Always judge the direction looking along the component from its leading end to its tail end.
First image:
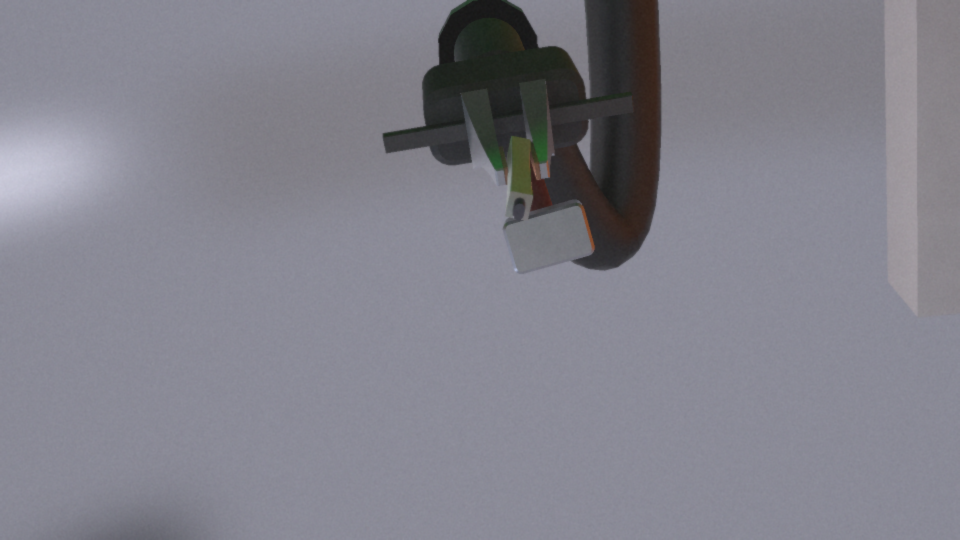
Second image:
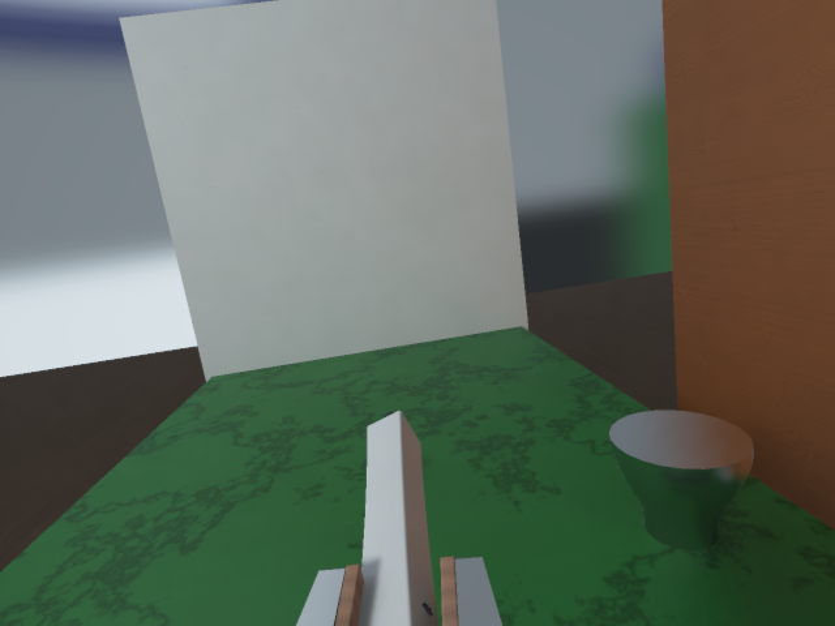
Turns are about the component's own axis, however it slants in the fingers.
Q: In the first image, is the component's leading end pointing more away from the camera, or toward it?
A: toward
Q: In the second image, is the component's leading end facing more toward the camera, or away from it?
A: away
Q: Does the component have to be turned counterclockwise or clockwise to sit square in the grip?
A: counterclockwise
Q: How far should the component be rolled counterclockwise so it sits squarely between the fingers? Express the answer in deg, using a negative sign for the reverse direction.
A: 20
